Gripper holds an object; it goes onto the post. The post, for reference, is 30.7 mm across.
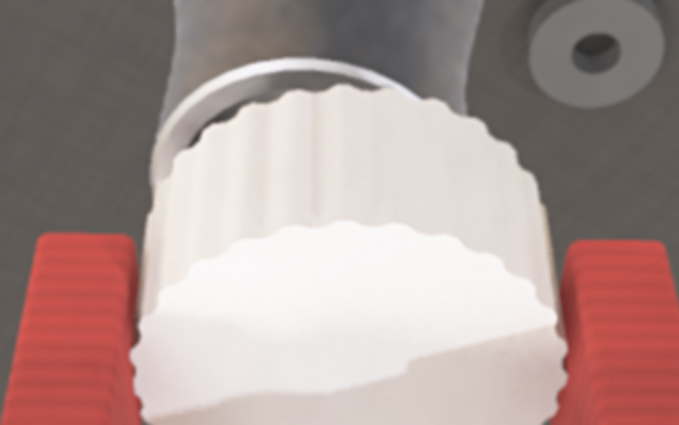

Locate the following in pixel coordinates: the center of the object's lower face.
x=346, y=248

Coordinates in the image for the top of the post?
x=307, y=195

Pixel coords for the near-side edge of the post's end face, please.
x=316, y=69

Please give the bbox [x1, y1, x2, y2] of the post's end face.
[157, 69, 459, 301]

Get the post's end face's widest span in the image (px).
303 px

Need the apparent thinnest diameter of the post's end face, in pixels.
230 px

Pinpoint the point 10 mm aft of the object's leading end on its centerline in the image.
x=347, y=327

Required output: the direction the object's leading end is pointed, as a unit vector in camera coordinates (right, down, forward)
[0.01, -0.75, 0.66]

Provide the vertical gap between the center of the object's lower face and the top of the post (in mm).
8.0 mm

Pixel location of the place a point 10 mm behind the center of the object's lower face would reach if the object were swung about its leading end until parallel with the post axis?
x=340, y=327

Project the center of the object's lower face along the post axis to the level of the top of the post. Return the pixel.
x=350, y=191

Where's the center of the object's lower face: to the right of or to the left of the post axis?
right

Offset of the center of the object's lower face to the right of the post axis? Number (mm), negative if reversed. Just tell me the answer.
+4.1

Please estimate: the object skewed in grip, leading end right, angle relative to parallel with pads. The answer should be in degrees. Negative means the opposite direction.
0

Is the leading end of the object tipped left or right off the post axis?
left

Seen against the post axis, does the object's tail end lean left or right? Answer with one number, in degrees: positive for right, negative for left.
+3

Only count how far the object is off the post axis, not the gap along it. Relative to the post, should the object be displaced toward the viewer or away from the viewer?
Away from the viewer

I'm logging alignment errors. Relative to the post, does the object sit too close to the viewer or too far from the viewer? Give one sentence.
It sits too close to the viewer.

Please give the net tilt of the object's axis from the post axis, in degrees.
3°
